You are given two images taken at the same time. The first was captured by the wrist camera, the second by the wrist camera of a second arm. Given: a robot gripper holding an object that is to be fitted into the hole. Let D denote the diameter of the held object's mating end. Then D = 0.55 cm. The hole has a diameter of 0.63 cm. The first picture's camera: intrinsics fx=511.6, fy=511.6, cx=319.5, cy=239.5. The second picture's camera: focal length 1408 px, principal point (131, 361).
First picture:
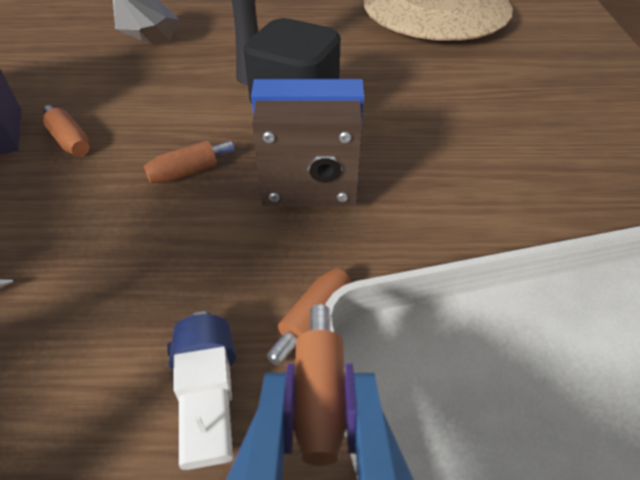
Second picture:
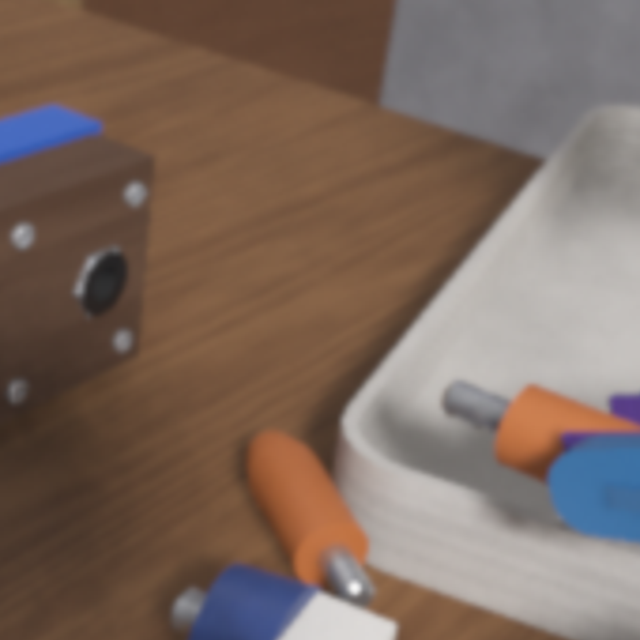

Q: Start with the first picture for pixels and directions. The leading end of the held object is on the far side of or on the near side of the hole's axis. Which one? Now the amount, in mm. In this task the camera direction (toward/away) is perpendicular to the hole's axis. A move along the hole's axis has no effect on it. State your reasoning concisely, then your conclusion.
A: The first picture: tip at (320, 307), hole at (325, 170)
The second picture: tip at (448, 395), hole at (104, 283)
Let g be the gap along the axis, d the offset away from the first picture's camera, and s the offset to the right in the first picture
s ≈ -1.9 mm
In the first picture it looks 37.0 mm out along the axis: 0.64 g + 0.76 d + 0.01 s = 37.0
In the second picture it looks -6.4 mm across the axis (down is positive): 0.83 d - 0.56 s = -6.4
Solving: g = 68.5 mm, d = -9.0 mm
=> 9.0 mm to the near side
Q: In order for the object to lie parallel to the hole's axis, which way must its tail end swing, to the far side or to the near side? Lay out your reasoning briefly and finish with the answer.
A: Tip at (320, 307)
30 mm back along its center line: (319, 413)
If it were straight, that would be at (320, 415)
The difference has a component of 1.4 px to the near side
At about 1.8 px/mm, that's 1.4 / 1.8 = 0.8 mm
Its tail end leans asin(0.8 / 30) = 2° that way, so its tip points to the far side
=> far side
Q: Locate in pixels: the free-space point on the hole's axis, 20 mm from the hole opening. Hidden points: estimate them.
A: (325, 207)
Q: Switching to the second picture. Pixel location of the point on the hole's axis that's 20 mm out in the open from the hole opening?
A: (193, 325)
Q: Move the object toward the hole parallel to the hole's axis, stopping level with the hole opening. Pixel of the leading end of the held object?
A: (100, 240)
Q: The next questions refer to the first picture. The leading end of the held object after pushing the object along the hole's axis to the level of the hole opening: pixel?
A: (320, 151)
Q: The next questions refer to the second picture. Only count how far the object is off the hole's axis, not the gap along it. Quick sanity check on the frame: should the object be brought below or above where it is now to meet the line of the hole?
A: Below
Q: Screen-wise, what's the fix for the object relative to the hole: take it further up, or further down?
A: Take it further down on the screen.
